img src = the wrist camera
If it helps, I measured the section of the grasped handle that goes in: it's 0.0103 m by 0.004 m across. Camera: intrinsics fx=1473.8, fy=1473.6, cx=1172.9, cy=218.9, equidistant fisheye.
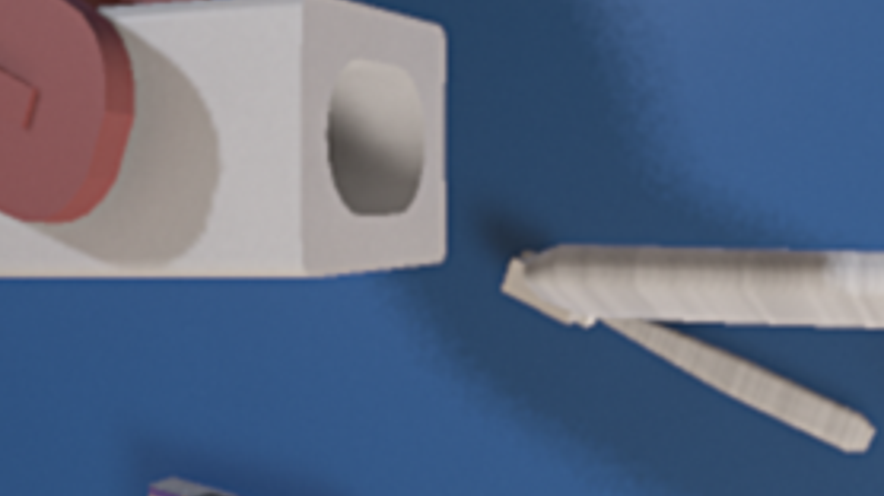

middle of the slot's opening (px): (379, 139)
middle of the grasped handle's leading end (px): (536, 279)
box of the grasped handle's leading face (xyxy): [522, 258, 550, 300]
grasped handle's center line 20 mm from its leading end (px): (742, 286)
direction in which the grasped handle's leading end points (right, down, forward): [-1.00, -0.02, 0.03]
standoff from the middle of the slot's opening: 5.7 mm
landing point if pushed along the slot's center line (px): (479, 280)
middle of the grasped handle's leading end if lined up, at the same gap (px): (444, 137)
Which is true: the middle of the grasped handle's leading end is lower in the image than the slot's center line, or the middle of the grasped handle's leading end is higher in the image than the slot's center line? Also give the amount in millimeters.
11.9 mm lower
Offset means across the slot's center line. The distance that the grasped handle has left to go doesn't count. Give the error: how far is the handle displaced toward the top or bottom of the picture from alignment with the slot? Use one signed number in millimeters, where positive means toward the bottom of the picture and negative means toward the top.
+11.9 mm
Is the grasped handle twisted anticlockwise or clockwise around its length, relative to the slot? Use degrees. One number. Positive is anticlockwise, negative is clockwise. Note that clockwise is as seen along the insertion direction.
-26
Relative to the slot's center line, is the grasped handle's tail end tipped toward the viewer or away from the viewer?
toward
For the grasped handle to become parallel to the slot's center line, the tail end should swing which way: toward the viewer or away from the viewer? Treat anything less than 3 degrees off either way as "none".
away
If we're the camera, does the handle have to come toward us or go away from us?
toward us
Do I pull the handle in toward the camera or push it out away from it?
Pull it in toward the camera, 21.1 mm.
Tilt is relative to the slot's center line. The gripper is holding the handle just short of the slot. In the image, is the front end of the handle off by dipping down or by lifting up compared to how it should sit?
up
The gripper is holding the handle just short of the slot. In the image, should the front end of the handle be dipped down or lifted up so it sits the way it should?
down
